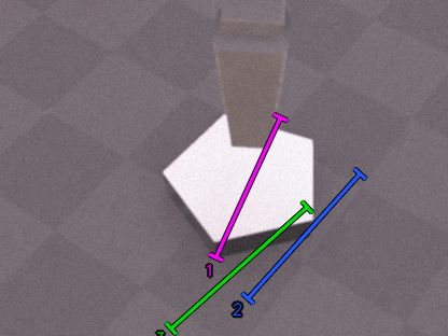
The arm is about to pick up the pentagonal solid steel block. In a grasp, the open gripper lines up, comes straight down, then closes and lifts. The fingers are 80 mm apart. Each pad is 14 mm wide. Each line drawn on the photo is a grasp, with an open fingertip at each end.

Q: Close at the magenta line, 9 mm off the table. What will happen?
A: It's held firmly, and lifts cleanly.
